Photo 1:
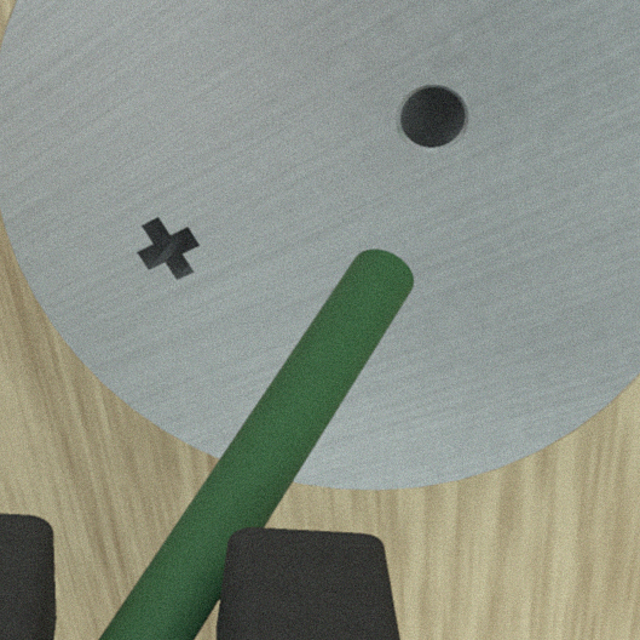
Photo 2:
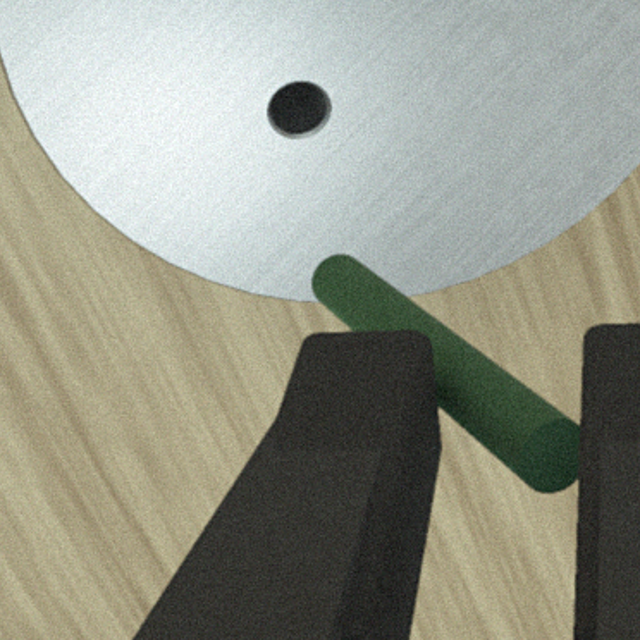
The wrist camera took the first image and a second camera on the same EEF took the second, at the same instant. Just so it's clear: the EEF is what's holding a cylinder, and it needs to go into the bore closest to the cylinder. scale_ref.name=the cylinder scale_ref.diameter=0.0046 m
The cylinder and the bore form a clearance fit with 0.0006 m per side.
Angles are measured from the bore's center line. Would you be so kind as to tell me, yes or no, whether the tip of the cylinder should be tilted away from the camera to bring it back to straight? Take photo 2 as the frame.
No
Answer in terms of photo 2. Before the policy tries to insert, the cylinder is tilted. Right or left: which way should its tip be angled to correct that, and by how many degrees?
Right, 11 degrees
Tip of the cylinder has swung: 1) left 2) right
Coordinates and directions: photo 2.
1
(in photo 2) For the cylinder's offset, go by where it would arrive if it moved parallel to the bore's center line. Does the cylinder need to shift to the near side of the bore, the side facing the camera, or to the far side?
near
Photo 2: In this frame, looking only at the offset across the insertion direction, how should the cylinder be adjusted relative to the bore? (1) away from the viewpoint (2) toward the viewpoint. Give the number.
2
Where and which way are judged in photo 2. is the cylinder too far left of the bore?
yes
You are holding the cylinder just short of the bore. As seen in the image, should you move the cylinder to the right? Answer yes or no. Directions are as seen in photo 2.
Yes
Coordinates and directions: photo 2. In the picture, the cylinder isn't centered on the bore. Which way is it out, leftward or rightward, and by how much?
Leftward, 2.6 mm
